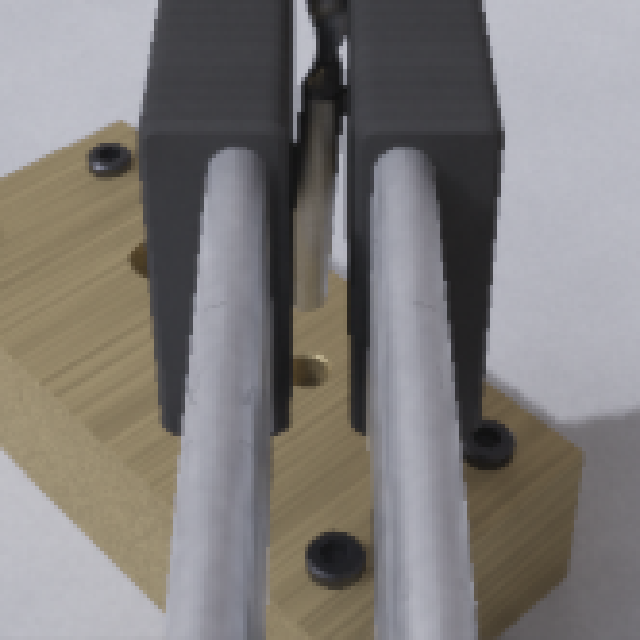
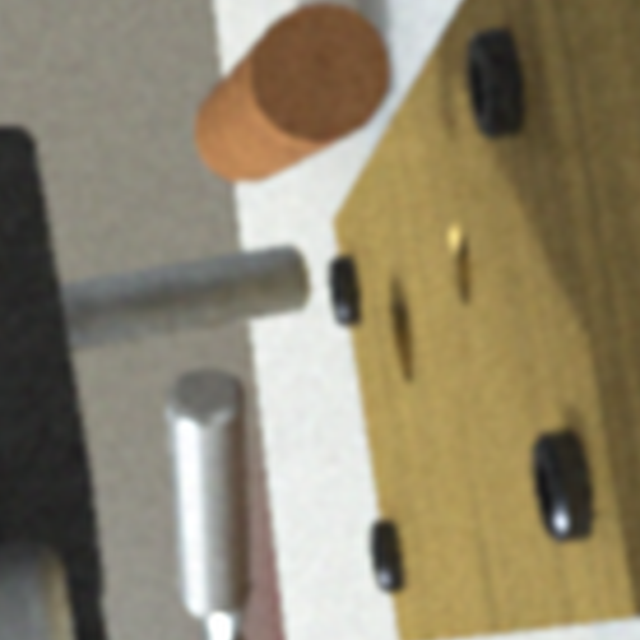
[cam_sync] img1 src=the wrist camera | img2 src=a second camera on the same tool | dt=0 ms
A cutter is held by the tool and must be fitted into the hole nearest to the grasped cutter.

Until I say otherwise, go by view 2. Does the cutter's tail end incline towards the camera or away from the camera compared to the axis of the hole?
Towards
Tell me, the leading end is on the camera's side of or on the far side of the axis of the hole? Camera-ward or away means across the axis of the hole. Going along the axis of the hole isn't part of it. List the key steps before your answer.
View 2: leading end at (302, 276), hole at (461, 264)
View 1: leading end at (305, 298), hole at (307, 370)
Let g be the gap along the axis, d the offset away from view 2's camera, and s the offset downward in view 2
s ≈ -0.5 mm
In view 2 it looks 7.2 mm out along the axis: 0.98 g + 0.19 d = 7.2
In view 1 it looks -0.1 mm across the axis (right is positive): -0.55 d - 0.84 s = -0.1
Solving: g = 7.2 mm, d = 0.9 mm
Answer: Far side
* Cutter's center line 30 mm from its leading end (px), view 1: (328, 19)
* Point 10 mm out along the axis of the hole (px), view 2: (246, 294)
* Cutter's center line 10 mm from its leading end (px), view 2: (96, 312)
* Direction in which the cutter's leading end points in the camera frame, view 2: [0.98, -0.17, 0.06]
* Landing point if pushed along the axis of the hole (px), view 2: (456, 254)
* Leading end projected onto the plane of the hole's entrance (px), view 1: (306, 362)
